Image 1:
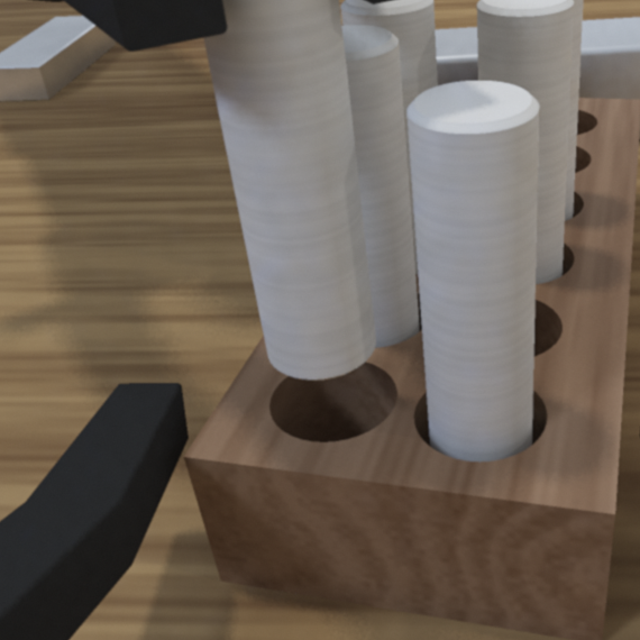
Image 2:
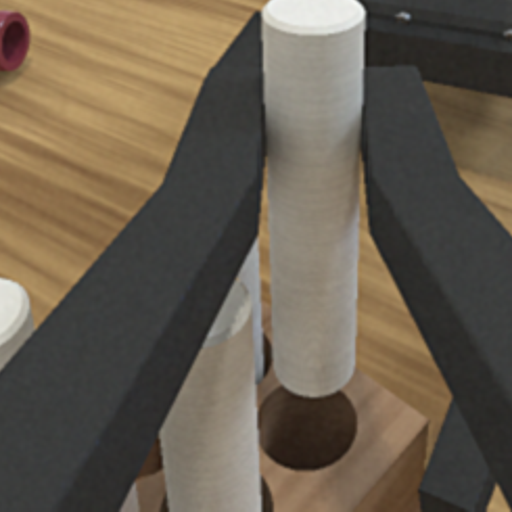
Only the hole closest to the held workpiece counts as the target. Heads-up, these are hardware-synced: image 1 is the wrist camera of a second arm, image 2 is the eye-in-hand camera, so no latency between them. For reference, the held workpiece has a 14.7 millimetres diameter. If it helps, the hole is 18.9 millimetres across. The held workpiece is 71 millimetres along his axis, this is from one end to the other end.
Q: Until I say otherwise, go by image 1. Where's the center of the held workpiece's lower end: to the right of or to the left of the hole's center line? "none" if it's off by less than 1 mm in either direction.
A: none
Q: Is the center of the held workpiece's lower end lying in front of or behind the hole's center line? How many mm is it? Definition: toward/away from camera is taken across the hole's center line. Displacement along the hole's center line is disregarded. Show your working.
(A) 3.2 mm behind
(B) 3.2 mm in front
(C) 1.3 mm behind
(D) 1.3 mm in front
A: Image 1: leading end at (322, 350), hole at (333, 398)
Image 2: leading end at (314, 364), hole at (306, 422)
Let g be the gap along the axis, d the offset away from image 1's camera, and s the offset to the right in image 1
s ≈ -0.5 mm
In image 1 it looks 6.7 mm out along the axis: 0.77 g + 0.63 d = 6.7
In image 2 it looks 9.2 mm out along the axis: 0.61 g - 0.75 d + 0.26 s = 9.2
Solving: g = 11.3 mm, d = -3.2 mm
So: B
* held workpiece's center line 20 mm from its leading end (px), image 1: (302, 220)
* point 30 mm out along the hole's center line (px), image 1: (306, 216)
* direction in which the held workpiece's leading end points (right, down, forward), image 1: [0.05, 0.82, 0.57]
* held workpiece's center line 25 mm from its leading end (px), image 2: (313, 257)
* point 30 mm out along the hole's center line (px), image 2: (305, 299)
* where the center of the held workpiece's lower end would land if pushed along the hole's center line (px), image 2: (314, 408)
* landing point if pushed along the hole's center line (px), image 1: (332, 412)
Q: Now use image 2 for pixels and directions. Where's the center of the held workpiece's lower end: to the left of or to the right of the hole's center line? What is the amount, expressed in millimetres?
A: 1.5 mm right
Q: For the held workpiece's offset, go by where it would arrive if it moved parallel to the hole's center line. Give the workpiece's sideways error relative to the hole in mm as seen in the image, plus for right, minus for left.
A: +1.5 mm
